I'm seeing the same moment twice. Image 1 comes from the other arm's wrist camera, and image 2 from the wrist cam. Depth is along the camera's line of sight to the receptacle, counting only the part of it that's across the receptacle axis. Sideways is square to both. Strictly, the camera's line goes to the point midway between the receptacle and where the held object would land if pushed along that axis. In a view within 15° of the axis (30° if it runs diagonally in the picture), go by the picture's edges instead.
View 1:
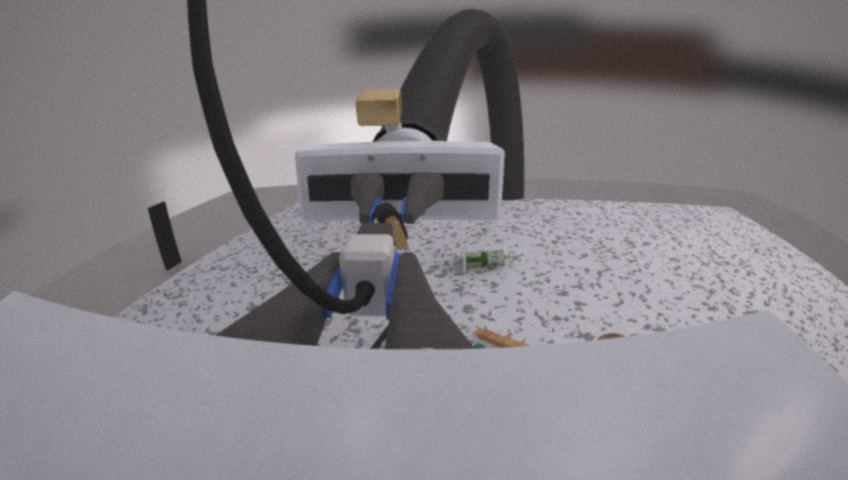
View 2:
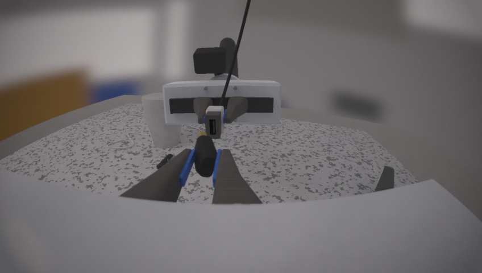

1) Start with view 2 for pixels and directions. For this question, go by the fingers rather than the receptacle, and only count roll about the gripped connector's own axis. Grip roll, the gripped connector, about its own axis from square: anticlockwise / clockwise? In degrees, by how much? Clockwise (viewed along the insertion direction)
clockwise, 20°
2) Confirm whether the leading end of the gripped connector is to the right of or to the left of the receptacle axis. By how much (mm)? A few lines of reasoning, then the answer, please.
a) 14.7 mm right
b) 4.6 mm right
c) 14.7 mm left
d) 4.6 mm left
Tip at (200, 139), receptacle at (212, 127)
Gap along the axis ≈ 17.8 mm
Pushed straight in, it lands at (204, 130)
Its miss has a component of 6.0 px to the left
Scale that way ≈ 1.3 px/mm
Offset = 6.0 / 1.3 = 4.6 mm
=> d
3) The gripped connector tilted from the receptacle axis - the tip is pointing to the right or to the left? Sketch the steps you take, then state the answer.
Tip at (200, 139)
30 mm back along its center line: (206, 162)
If it were straight, that would be at (191, 159)
The difference has a component of 14.7 px to the right
At about 1.83 px/mm, that's 14.7 / 1.83 = 8.0 mm
Its back end leans asin(8.0 / 30) = 15° that way, so its tip points to the left
=> left
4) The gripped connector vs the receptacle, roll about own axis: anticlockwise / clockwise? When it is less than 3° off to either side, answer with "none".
clockwise
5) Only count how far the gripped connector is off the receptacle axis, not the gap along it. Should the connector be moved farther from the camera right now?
No
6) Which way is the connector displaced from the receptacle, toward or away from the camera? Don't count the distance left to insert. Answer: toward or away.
away
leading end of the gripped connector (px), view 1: (399, 236)
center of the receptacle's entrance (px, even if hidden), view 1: (378, 247)
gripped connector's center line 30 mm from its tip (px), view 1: (387, 218)
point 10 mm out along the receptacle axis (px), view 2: (211, 131)
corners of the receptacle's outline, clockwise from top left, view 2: (209, 119), (215, 119), (216, 134), (209, 134)
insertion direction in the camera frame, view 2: [-0.02, -0.35, 0.94]
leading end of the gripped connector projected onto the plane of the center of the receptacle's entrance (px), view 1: (395, 255)
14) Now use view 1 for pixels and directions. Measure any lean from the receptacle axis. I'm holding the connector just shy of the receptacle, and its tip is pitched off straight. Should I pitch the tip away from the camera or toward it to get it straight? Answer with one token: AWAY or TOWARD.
AWAY
